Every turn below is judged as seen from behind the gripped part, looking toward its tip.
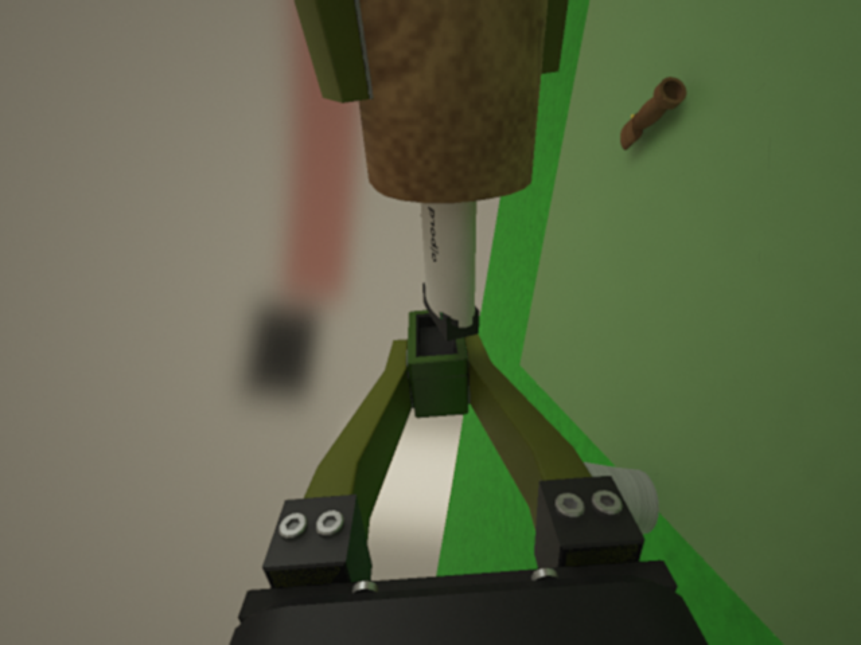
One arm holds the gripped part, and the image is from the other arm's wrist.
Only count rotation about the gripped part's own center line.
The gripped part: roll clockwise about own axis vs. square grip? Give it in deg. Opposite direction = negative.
7
